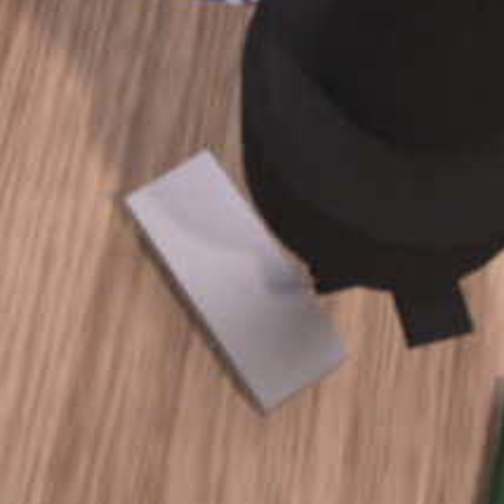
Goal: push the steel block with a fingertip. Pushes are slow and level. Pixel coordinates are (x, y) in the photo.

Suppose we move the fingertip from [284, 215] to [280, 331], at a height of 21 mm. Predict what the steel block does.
It slides, and turns clockwise by about 20° (seen from above).
